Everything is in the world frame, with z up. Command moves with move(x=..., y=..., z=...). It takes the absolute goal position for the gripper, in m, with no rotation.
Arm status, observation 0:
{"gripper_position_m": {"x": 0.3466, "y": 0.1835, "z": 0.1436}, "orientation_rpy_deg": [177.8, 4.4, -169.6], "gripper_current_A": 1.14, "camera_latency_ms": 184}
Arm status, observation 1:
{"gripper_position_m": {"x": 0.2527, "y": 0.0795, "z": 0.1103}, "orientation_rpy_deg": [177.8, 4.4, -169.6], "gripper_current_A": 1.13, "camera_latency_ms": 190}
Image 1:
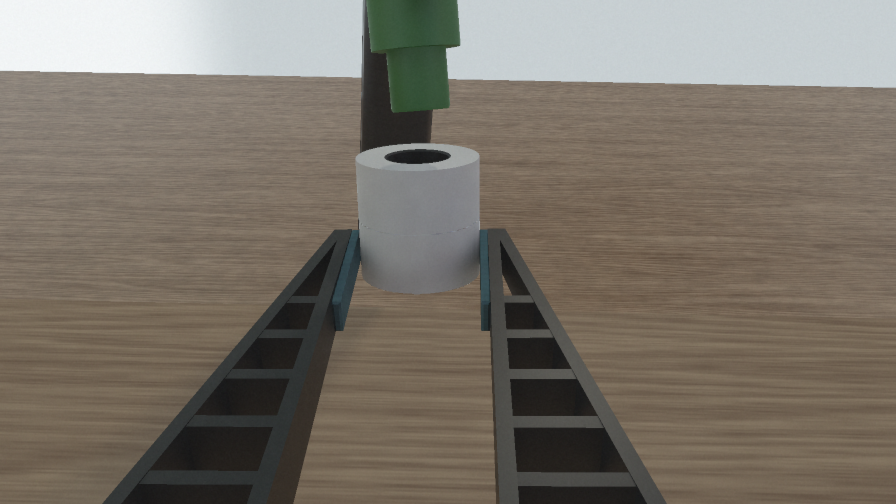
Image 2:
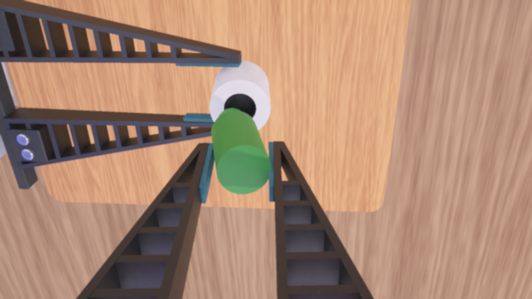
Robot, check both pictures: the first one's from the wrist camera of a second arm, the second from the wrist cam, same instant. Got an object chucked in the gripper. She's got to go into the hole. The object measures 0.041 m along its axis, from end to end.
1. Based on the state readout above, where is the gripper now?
{"x": 0.2527, "y": 0.0795, "z": 0.1103}
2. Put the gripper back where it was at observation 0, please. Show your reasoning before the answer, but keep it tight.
Now at {"x": 0.2527, "y": 0.0795, "z": 0.1103}
Move by {"x": 0.0939, "y": 0.1040, "z": 0.0333}
x: 0.2527 + 0.0939 = 0.3466
y: 0.0795 + 0.1040 = 0.1835
z: 0.1103 + 0.0333 = 0.1436
So: move(x=0.3466, y=0.1835, z=0.1436)
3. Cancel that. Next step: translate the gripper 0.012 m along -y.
move(x=0.2527, y=0.0675, z=0.1103)
